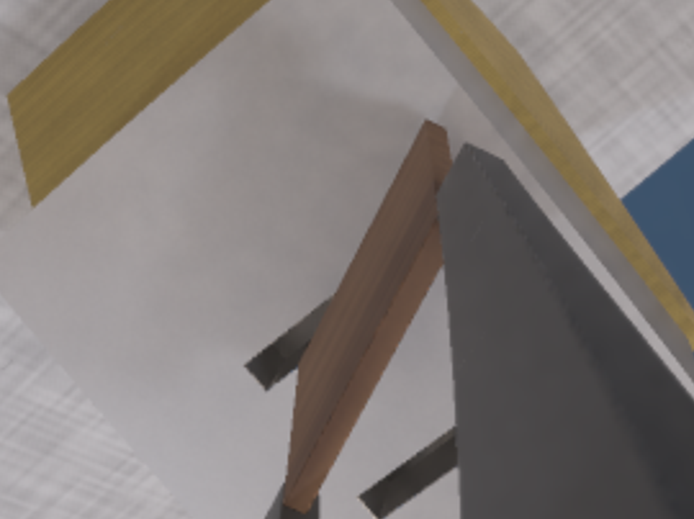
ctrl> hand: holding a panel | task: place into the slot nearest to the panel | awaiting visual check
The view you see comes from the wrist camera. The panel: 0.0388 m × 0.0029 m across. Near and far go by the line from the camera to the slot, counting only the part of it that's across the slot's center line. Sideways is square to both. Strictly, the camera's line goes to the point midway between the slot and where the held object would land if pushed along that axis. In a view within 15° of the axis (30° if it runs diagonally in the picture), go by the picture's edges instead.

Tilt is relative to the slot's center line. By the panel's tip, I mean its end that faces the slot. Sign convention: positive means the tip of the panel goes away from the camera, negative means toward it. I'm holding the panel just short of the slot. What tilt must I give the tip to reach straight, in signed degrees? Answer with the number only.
4

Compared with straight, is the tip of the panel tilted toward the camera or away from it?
The tip is tilted 4° toward the camera.

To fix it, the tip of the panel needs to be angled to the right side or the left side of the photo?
It needs to be angled to the right side.

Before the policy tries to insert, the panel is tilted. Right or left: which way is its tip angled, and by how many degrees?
Left, 10 degrees

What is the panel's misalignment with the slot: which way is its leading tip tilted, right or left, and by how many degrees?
Left, 10 degrees

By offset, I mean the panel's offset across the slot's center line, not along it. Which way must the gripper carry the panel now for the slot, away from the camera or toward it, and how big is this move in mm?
Away from the camera, 6.3 mm.

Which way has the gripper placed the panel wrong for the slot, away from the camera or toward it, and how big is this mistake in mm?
Toward the camera, 6.3 mm.

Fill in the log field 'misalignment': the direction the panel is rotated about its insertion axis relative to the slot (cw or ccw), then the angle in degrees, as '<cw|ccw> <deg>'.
ccw 24

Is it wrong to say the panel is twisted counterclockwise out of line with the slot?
No

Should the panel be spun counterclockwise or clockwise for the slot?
Clockwise
